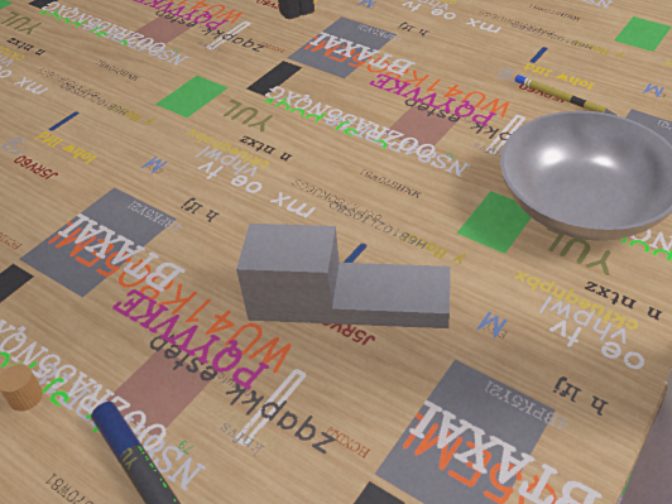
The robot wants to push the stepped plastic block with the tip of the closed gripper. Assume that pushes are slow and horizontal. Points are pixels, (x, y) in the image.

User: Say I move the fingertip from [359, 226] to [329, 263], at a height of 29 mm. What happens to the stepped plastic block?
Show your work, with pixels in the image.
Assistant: In the image, it goes mostly down.
The center of mass is at [321, 279]. Projected to the push's height, it's at [320, 273].
The push's line passes through the center of mass.
Pushing down, through the center of mass, slides it with almost no turn.
Answer: It slides along with almost no turn.
